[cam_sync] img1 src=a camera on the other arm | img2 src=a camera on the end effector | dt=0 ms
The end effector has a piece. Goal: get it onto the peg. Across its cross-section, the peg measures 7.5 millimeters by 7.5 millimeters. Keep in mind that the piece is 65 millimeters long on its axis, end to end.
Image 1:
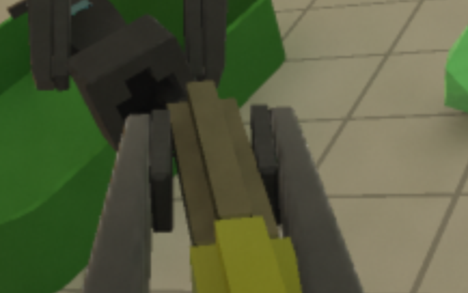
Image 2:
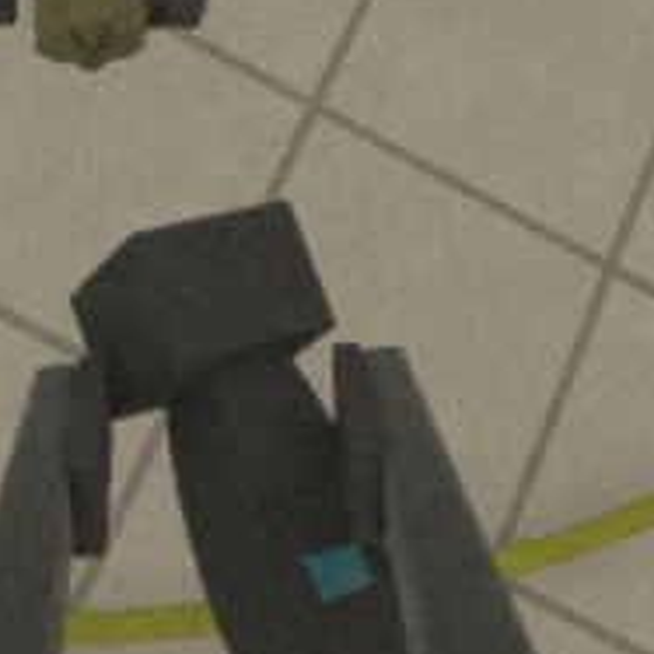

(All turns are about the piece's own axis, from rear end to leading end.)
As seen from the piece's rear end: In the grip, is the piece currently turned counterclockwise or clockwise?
Clockwise
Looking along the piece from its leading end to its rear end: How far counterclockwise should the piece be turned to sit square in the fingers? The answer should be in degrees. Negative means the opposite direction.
-25.4
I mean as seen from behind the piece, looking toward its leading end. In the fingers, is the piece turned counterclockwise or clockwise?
Clockwise
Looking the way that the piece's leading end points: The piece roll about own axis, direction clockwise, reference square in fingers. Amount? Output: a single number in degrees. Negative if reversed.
25.4
